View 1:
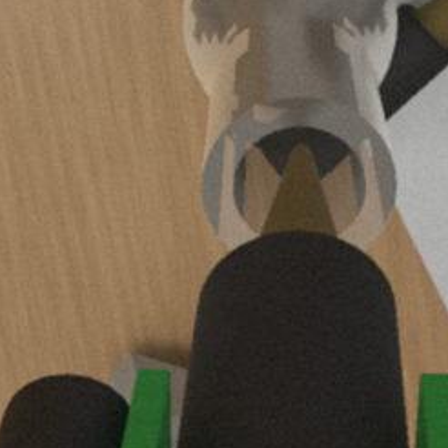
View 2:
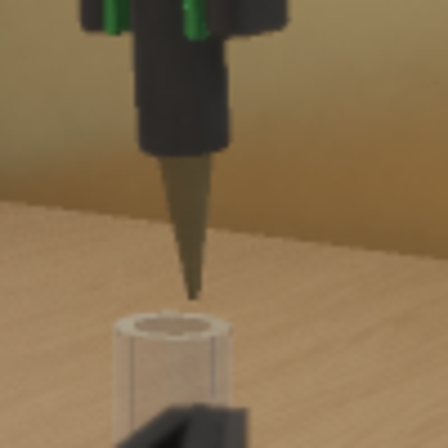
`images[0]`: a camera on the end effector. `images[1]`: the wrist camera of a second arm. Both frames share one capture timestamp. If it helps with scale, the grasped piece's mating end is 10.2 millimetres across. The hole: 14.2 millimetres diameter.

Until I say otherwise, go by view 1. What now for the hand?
Swing the grasped piece's back end 2 degrees right and 4 degrees towards the camera, pivoting on its tip. Move the grasped piece 5.7 mm away from the camera. Then guide it straight in.
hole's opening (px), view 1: (299, 188)
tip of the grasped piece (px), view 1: (301, 153)
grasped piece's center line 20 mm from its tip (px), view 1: (298, 261)
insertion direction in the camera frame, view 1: [-0.07, -0.33, 0.94]
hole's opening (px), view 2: (173, 325)
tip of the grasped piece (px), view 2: (194, 299)
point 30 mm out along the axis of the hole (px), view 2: (176, 157)
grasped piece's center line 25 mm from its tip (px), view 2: (185, 162)
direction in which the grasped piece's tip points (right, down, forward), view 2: [0.04, 0.96, 0.27]
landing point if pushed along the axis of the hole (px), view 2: (193, 320)
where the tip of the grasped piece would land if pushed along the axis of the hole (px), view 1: (300, 138)
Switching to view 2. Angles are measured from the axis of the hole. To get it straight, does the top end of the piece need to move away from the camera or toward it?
Away
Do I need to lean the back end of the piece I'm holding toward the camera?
No.
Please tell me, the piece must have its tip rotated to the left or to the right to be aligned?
To the left.
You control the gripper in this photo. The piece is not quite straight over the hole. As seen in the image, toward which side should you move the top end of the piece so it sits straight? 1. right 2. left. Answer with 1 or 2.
1
